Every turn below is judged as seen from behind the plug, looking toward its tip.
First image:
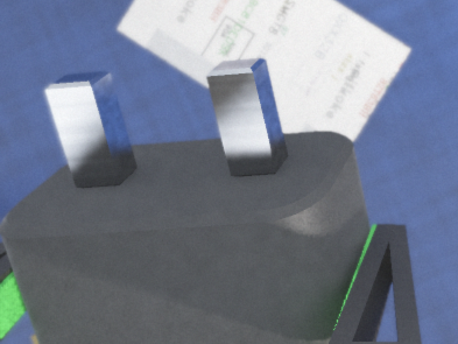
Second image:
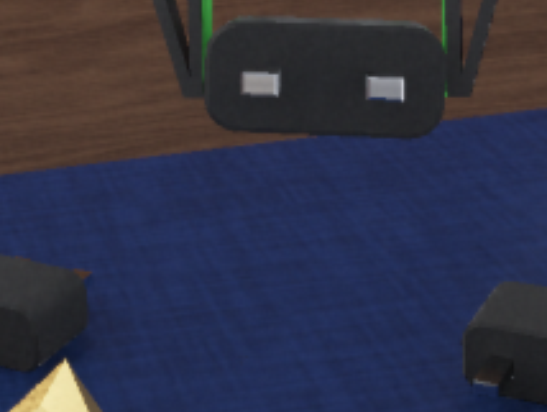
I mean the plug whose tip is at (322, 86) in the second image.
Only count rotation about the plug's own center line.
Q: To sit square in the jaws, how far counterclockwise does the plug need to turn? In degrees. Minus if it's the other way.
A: -3
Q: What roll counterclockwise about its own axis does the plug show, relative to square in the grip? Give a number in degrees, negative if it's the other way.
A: +3
